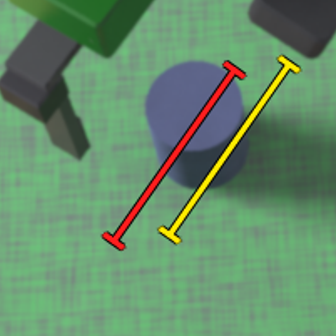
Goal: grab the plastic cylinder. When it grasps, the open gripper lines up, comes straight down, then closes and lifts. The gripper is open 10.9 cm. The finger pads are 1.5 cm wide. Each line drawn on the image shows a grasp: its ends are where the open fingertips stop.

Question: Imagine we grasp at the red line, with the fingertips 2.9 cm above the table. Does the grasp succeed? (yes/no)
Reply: yes
